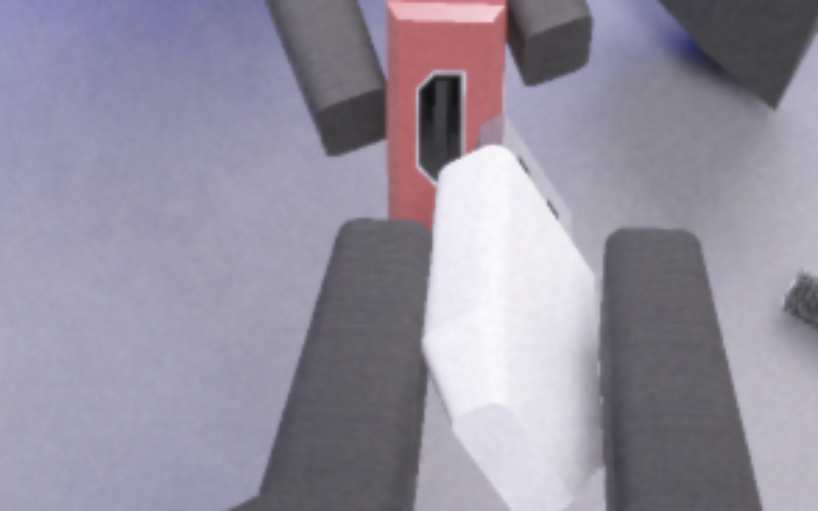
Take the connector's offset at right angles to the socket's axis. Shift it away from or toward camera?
Away

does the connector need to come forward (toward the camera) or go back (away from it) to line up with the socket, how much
back, 2.3 mm

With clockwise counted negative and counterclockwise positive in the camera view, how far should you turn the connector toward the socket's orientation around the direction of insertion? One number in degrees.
-31°

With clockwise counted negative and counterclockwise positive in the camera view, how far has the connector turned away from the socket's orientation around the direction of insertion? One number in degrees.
+31°

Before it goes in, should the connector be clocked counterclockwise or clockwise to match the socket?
clockwise

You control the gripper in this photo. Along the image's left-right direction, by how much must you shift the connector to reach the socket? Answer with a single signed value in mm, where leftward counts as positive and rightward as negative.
+8.7 mm

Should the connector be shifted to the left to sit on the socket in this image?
Yes
